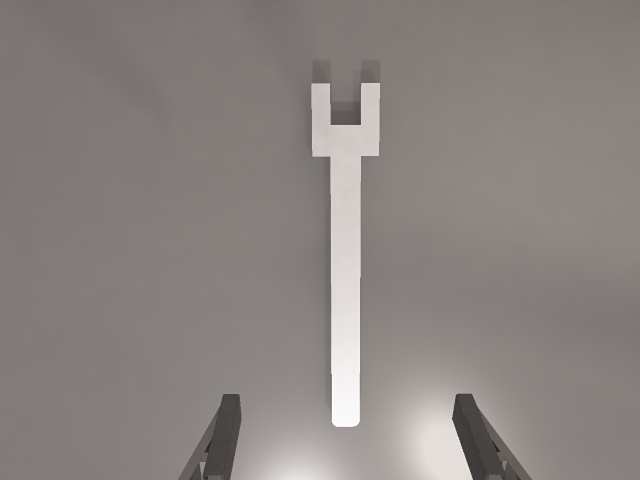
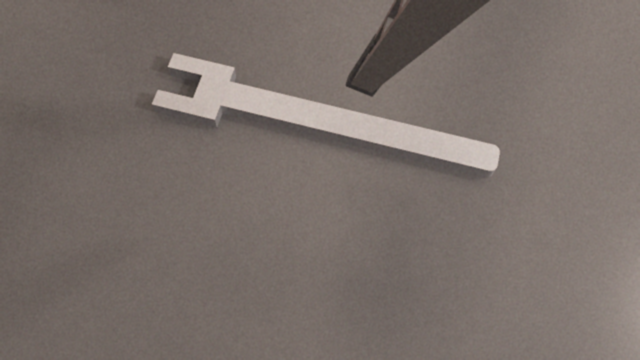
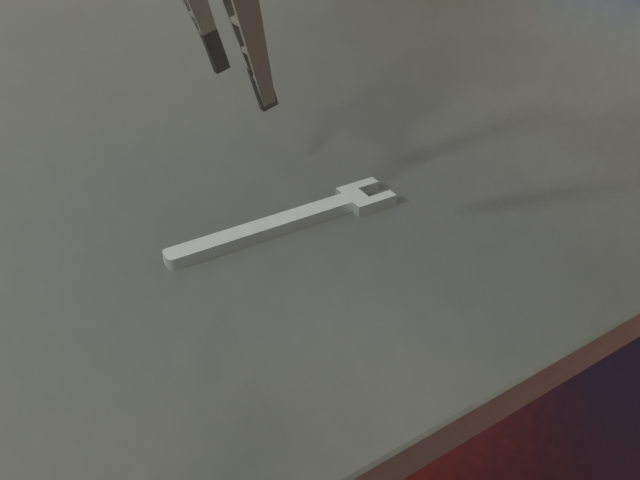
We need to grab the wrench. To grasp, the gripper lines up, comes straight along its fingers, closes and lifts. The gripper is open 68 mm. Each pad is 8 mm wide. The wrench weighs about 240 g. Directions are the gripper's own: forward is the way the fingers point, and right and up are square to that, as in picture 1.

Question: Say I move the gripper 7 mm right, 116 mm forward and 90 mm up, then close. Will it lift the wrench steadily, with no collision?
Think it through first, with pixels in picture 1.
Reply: Open fingertips: [280, 74] and [426, 75]
Their height above the table: 28 mm
Way in: clear.
Between the pads: nothing. They close 67 mm to the side of it.
Answer: No.
